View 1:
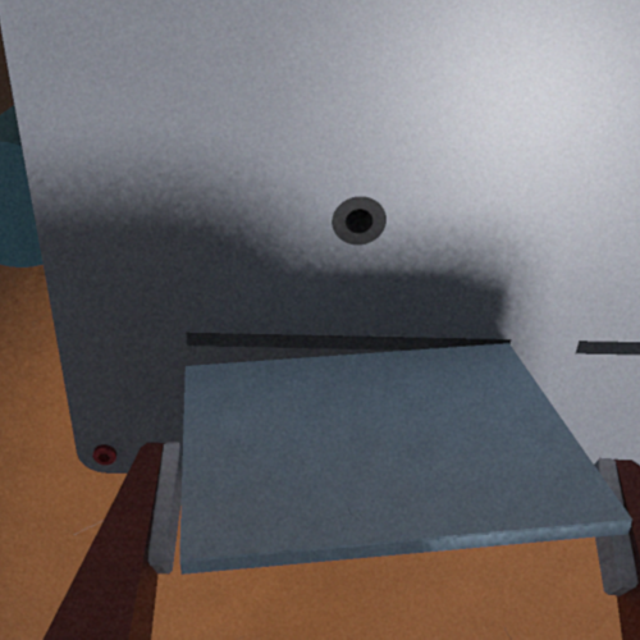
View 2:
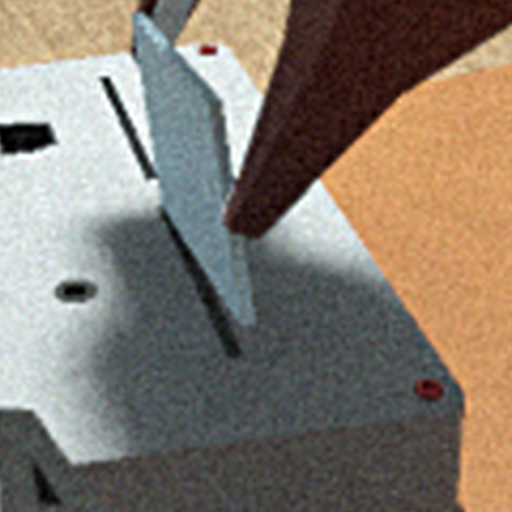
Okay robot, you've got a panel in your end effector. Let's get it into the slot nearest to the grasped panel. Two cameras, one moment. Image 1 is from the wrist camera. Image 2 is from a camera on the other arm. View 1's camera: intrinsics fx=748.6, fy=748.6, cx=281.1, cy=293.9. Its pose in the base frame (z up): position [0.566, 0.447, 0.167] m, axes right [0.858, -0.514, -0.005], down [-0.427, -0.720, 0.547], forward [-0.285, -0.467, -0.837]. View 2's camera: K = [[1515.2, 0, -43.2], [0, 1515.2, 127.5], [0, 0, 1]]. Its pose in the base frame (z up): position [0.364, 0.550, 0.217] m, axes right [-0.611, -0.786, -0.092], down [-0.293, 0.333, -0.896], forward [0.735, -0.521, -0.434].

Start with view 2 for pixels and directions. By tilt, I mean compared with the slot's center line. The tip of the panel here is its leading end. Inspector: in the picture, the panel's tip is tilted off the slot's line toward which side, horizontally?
Right

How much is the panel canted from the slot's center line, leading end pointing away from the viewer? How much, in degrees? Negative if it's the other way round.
-4.3

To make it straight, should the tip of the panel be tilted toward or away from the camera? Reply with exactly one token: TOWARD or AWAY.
AWAY

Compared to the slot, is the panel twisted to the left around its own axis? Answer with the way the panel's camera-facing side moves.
no

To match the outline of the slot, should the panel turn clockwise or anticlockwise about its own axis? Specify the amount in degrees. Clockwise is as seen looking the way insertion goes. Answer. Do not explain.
2.2 degrees clockwise
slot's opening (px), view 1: [348, 342]
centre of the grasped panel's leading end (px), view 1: [349, 360]
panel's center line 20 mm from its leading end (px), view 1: [374, 435]
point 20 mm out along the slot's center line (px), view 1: [357, 424]
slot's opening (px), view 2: [197, 274]
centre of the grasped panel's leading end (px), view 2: [204, 259]
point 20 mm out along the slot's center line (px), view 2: [194, 180]
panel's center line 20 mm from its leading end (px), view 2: [188, 161]
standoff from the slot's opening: 3.0 mm
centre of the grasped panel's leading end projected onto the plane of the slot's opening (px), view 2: [204, 273]
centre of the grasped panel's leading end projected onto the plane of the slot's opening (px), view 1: [348, 349]
